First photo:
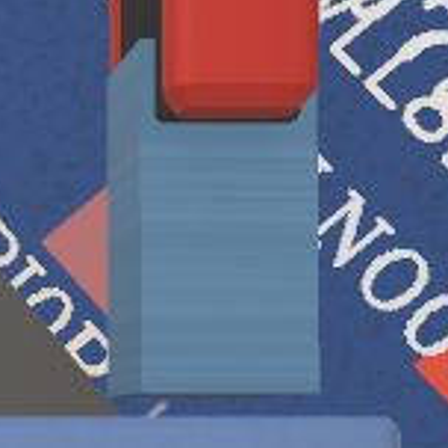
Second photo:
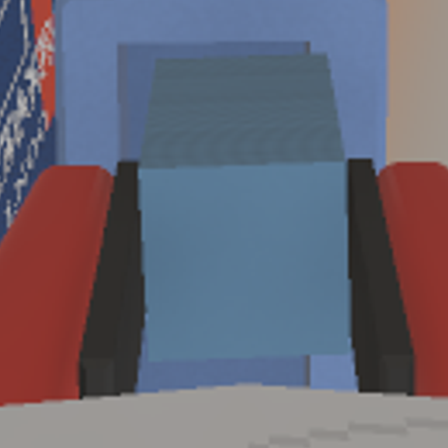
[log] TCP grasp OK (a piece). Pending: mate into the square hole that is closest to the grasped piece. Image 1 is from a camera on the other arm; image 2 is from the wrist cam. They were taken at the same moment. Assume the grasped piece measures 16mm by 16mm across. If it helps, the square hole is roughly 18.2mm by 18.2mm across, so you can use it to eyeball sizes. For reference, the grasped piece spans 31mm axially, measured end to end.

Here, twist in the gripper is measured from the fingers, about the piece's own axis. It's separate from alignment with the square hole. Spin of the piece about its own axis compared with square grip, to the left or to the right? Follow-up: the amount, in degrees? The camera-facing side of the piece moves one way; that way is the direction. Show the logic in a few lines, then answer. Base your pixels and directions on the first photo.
Across its tip, its midline runs from [124, 394] to [292, 394]
Square in the fingers, that would run from [123, 394] to [293, 394]
So it's rolled about 2° to the right
=> Right, 2°
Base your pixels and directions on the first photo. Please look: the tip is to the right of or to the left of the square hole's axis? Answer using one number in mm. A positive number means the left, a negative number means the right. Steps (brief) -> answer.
Tip at [208, 394], square hole at [198, 418]
Gap along the axis ≈ 2.2 mm
Pushed straight in, it lands at [208, 418]
Its miss has a component of 10.2 px to the right
Scale that way ≈ 10.75 px/mm
Offset = 10.2 / 10.75 = 0.9 mm
=> -0.9
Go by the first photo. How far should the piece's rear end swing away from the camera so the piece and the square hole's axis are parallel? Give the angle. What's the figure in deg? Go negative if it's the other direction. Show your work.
Tip at [208, 394]
20 mm back along its center line: [207, 182]
If it were straight, that would be at [207, 182]
The difference has a component of 0.0 px nearer to the camera
At about 1.64 px/mm, that's 0.0 / 1.64 = 0.0 mm
Its rear end leans asin(0.0 / 20) = 0° that way
=> 0
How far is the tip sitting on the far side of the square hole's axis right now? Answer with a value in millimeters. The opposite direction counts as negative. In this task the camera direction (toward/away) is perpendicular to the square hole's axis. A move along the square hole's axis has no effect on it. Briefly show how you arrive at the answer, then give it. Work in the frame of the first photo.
The first photo: tip at [208, 394], square hole at [198, 418]
The second photo: tip at [244, 138], square hole at [214, 134]
Let g be the gap along the axis, d the offset away from the first photo's camera, and s the offset to the right in the first photo
s ≈ 0.9 mm
In the first photo it looks 2.3 mm out along the axis: 1.0 g - 0.01 d = 2.3
In the second photo it looks 2.9 mm across the axis (right is positive): -0.99 d + 0.16 s = 2.9
Solving: g = 2.3 mm, d = -2.8 mm
=> -2.8
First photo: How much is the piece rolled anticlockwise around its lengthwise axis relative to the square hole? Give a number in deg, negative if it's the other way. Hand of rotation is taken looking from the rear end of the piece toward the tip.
+2
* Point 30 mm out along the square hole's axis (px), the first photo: [196, 106]
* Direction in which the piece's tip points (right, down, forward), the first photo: [0.00, 1.00, -0.03]
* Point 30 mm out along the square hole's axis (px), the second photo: [209, 249]
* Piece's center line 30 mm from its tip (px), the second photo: [245, 255]
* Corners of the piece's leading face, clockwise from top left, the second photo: [155, 59], [327, 53], [332, 214], [164, 221]
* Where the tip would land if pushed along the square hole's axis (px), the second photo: [244, 130]
